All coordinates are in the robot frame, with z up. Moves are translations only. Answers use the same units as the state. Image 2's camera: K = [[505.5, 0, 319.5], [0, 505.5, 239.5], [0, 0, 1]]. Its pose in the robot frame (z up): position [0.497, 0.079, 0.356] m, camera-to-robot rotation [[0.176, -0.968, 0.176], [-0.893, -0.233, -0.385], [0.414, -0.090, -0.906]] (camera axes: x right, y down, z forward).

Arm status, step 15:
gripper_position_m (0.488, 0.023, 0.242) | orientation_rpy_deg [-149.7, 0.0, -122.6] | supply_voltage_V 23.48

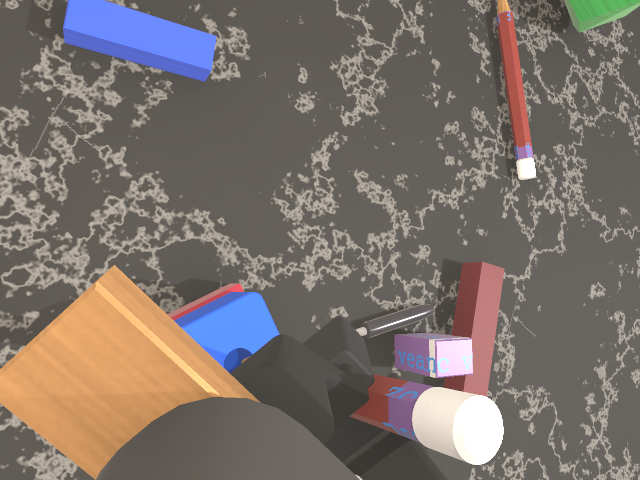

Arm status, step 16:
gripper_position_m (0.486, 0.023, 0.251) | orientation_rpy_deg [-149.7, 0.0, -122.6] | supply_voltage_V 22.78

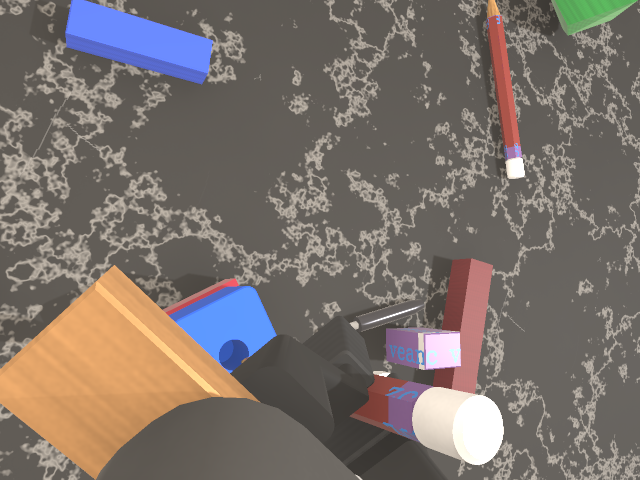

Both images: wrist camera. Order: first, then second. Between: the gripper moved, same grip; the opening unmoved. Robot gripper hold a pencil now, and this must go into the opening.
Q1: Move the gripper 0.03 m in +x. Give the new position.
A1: (0.516, 0.023, 0.251)
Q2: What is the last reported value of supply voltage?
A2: 22.78 V
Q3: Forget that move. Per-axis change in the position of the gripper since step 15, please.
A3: (-0.002, 0.000, 0.009)
